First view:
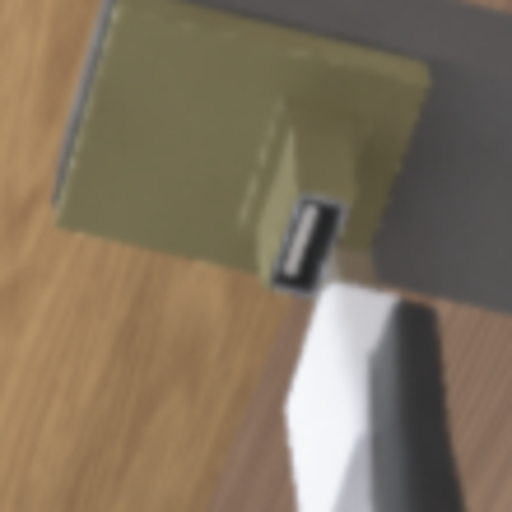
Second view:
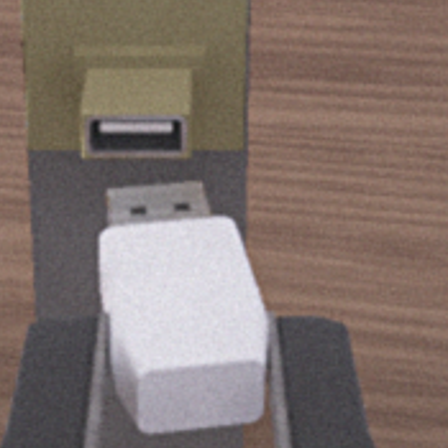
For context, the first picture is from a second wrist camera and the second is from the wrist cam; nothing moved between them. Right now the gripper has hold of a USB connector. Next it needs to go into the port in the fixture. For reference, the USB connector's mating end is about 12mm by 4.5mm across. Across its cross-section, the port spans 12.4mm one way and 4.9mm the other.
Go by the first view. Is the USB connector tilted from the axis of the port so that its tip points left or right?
Left
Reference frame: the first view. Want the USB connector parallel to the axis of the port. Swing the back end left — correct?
Yes
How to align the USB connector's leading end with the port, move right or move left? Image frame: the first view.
Left
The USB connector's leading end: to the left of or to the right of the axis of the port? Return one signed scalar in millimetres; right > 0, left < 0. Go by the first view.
3
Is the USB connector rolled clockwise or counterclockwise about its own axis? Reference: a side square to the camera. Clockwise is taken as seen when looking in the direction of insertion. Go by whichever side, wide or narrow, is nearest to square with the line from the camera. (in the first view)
Clockwise
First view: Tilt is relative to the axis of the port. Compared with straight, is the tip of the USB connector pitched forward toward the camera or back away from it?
The tip is pitched back away from the camera.
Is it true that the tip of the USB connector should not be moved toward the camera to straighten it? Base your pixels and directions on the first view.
No
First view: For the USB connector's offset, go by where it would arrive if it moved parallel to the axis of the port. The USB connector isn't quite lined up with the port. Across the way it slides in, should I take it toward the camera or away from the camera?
away
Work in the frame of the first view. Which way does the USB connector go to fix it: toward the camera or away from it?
Away from the camera, 2 mm.
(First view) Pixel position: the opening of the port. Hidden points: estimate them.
(307, 246)
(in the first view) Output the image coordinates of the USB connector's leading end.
(337, 298)
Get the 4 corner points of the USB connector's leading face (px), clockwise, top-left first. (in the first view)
(333, 244), (372, 253), (341, 352), (302, 343)
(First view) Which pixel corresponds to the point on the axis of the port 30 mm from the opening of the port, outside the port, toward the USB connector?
(318, 427)
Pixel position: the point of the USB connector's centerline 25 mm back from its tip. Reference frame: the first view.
(364, 430)
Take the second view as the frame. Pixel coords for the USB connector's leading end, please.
(154, 199)
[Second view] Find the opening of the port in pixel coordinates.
(135, 136)
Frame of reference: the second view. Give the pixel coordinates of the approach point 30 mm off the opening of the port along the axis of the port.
(125, 268)
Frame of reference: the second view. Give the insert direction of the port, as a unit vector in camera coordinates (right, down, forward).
[0.00, -0.32, 0.95]
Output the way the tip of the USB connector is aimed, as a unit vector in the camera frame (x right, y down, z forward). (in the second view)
[-0.16, -0.32, 0.93]
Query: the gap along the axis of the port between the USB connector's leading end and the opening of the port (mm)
13 mm
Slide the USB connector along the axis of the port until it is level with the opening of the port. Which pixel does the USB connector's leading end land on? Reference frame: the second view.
(156, 149)
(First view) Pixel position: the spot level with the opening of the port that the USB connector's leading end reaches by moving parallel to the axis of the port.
(331, 230)
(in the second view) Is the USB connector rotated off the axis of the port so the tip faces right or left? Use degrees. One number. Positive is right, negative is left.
-9
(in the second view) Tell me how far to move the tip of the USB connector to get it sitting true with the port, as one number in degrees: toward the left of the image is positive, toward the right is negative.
-9°
